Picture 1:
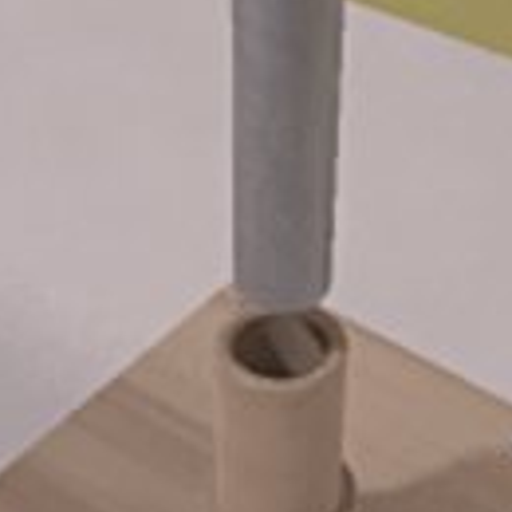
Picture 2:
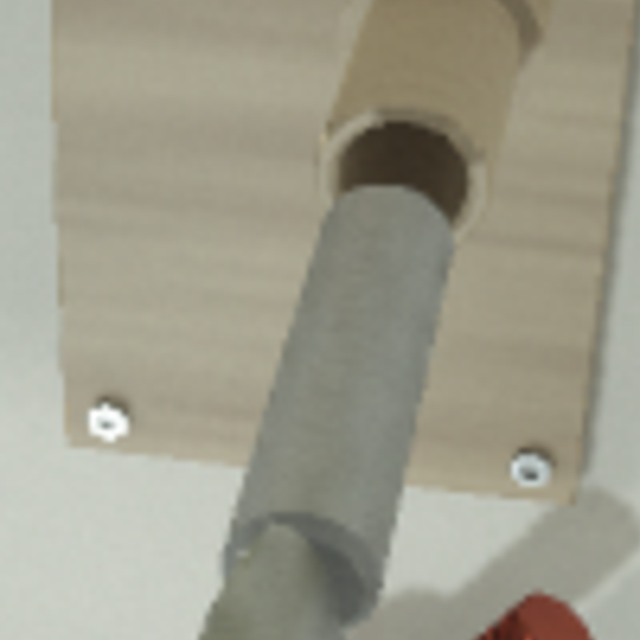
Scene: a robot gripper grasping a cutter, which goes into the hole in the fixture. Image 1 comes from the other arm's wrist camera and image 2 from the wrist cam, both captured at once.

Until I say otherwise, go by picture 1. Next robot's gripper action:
It's lined up and straight, so push it straight in.
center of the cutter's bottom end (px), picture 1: x=282, y=287
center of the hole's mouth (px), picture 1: x=281, y=341
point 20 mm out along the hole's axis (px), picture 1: x=284, y=197
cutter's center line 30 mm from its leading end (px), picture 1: x=287, y=48
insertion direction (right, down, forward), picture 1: [-0.01, 0.68, 0.73]
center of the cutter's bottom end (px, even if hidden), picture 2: x=388, y=235
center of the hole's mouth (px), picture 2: x=402, y=184
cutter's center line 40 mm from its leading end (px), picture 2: x=304, y=562
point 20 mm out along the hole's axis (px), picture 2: x=365, y=320
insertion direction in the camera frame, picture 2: [0.00, -0.60, 0.80]
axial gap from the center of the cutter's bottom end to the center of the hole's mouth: 0.008 m
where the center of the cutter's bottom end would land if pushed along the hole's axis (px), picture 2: x=402, y=184
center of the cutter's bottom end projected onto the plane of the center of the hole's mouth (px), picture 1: x=281, y=341

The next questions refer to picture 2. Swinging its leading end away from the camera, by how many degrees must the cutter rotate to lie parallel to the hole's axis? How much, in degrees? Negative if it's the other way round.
0

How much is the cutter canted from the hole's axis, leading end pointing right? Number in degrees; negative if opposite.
0
